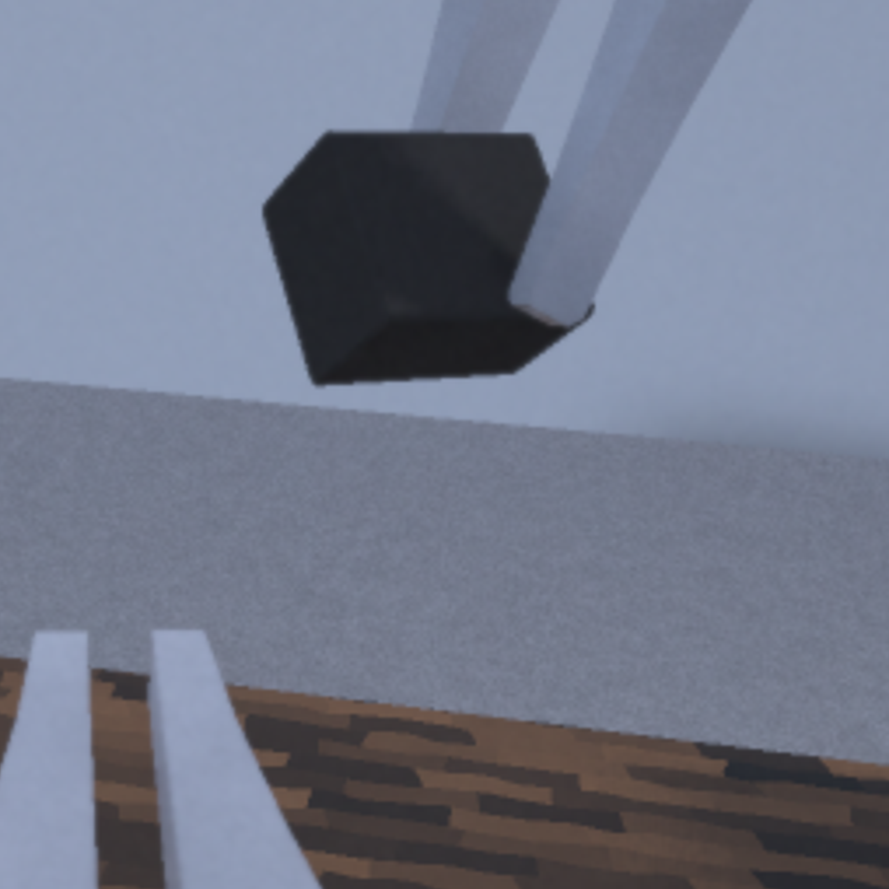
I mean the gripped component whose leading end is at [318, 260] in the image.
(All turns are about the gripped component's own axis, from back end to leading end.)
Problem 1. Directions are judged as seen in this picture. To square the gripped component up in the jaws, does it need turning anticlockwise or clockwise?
Clockwise
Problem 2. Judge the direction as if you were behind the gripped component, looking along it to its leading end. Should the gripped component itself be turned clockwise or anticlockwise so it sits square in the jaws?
Anticlockwise
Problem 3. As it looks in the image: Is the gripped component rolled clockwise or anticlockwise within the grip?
Anticlockwise
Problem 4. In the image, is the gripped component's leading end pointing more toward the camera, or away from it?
Toward
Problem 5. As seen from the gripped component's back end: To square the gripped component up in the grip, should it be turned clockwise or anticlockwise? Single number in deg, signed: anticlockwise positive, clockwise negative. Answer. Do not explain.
30
